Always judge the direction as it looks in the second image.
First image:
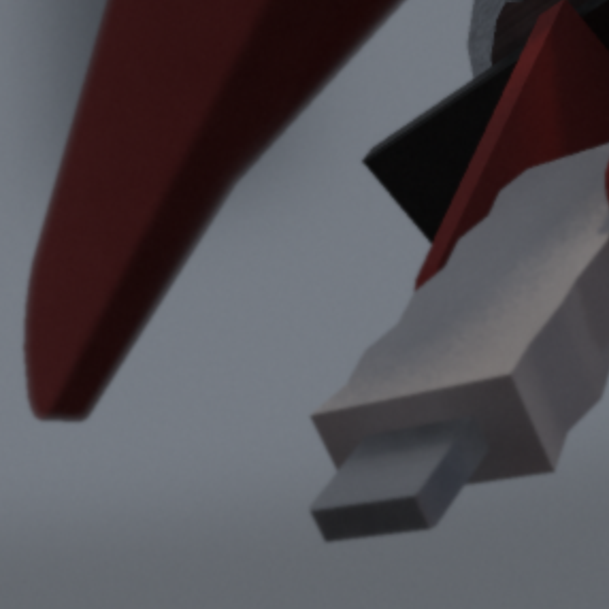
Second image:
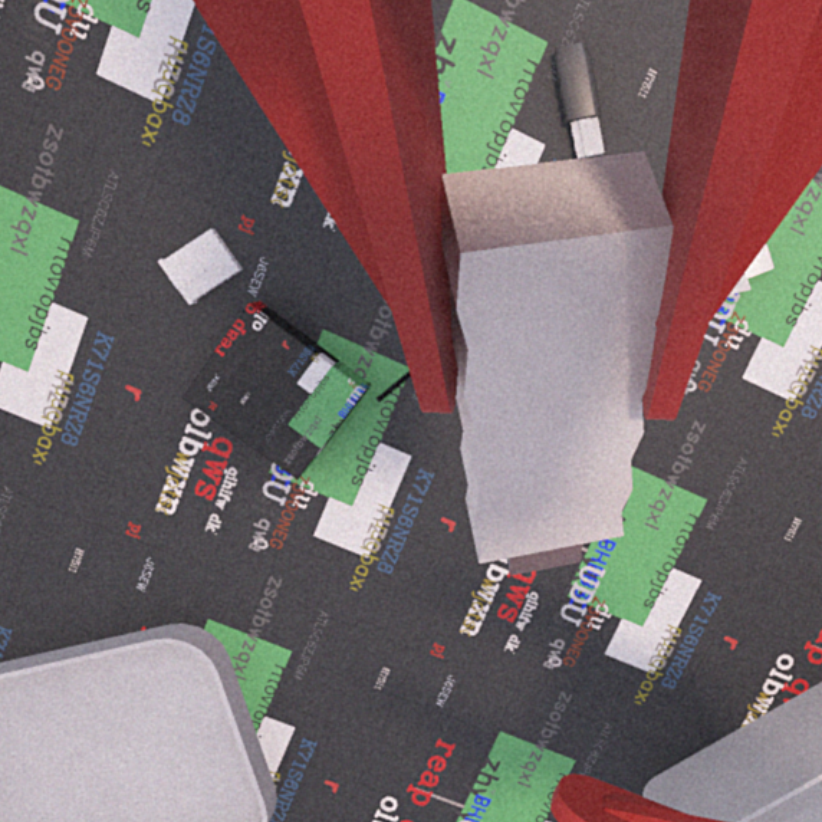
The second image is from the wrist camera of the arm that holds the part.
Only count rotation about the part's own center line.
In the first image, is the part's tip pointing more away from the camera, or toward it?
toward
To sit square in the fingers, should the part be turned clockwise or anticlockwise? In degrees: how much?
14 deg clockwise
